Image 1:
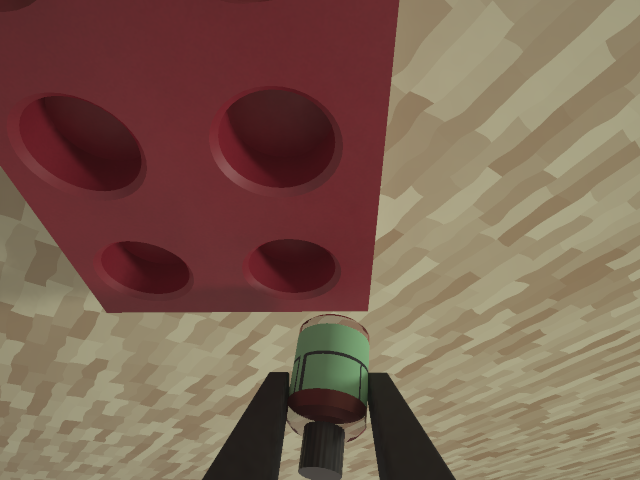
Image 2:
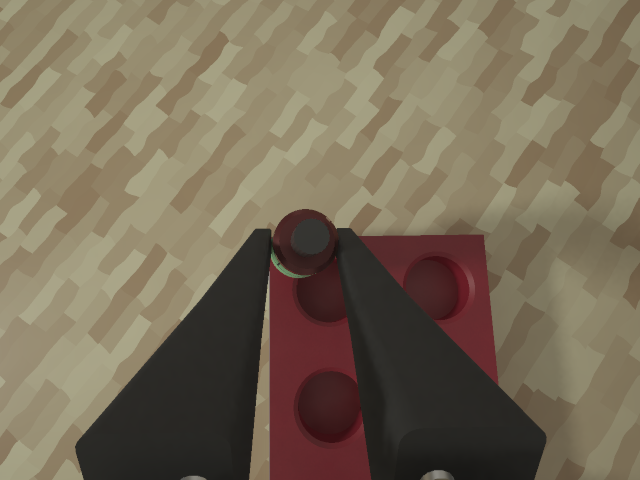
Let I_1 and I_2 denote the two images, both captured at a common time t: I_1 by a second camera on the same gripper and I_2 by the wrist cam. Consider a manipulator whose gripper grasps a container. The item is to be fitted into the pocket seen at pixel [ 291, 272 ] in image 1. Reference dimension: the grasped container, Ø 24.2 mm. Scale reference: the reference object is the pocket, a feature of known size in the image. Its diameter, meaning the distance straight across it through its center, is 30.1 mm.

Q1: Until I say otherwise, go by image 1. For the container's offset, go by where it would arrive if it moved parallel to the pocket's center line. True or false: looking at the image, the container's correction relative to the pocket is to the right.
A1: False
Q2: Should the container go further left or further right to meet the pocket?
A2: left
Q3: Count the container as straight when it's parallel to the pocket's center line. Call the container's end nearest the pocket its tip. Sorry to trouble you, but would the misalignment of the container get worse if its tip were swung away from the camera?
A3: Yes
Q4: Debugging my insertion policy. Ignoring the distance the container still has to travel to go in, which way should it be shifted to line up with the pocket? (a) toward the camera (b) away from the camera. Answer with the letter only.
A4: a
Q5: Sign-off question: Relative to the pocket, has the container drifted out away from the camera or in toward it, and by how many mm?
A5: Out away from the camera, 15.4 mm
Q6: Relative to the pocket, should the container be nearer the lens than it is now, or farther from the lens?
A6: Nearer
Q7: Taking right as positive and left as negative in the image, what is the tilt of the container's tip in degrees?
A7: 6°
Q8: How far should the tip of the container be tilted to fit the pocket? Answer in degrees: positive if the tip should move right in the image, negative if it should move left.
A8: -6°
